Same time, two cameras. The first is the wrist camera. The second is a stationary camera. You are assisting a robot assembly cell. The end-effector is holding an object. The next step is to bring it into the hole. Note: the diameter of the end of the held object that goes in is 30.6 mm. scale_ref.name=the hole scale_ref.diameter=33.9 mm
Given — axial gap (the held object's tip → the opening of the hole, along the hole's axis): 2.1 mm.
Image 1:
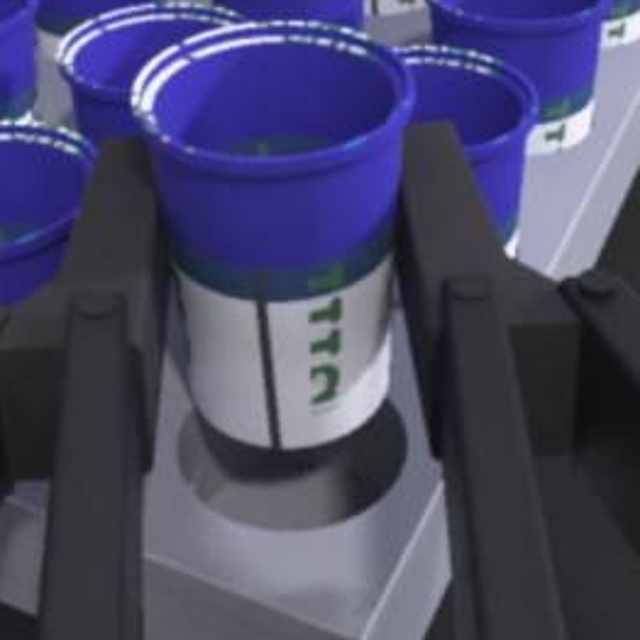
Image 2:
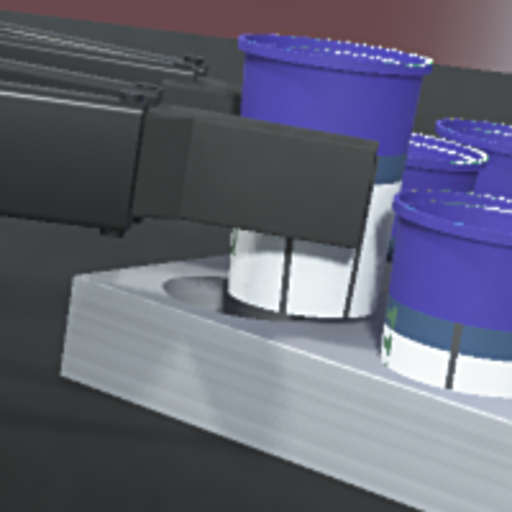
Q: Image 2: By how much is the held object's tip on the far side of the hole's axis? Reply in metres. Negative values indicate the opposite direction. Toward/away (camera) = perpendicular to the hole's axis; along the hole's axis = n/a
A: -0.0011

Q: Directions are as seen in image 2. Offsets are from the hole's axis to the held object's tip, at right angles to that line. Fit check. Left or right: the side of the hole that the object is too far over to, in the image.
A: Right
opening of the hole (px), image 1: [291, 440]
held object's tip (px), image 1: [289, 373]
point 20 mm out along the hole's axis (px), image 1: [286, 328]
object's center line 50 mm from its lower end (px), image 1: [273, 91]
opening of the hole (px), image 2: [243, 297]
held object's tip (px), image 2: [302, 298]
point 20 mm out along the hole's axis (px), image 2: [258, 203]
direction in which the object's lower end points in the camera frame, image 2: [-0.12, 0.95, 0.27]
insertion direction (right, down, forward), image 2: [-0.16, 0.95, 0.28]
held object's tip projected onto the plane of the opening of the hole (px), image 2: [300, 308]
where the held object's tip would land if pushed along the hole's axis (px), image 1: [290, 384]

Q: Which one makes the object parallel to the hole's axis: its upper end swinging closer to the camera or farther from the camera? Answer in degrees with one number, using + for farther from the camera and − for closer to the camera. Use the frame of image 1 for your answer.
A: 2

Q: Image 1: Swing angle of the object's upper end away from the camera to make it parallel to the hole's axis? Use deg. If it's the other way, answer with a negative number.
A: 2
